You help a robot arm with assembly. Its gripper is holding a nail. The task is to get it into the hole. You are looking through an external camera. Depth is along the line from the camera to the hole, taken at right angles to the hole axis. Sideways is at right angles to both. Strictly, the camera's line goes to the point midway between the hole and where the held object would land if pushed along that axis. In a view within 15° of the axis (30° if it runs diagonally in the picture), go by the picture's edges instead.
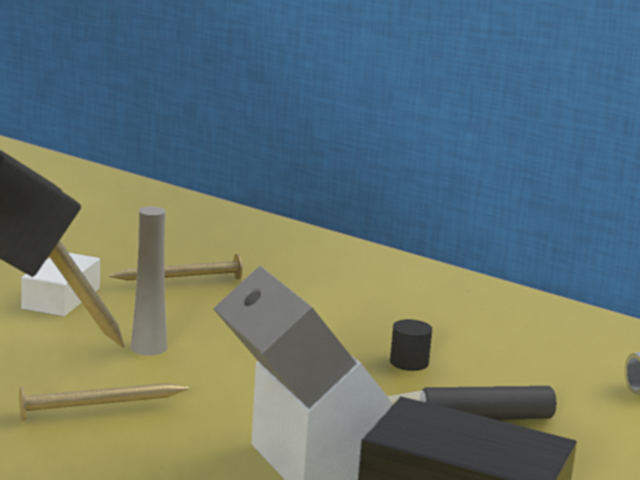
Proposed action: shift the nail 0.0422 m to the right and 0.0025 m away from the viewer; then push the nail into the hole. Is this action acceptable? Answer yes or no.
No. Swing the nail's back end 6.9° to the left, pivoting on its tip. Then make that move, and guide it straight in.
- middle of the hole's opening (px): x=251, y=297
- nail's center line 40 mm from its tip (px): x=59, y=256
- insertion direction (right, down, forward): [0.50, 0.67, 0.55]
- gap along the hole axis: 0.0202 m
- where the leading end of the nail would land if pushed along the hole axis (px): x=159, y=384
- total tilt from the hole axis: 6.9°
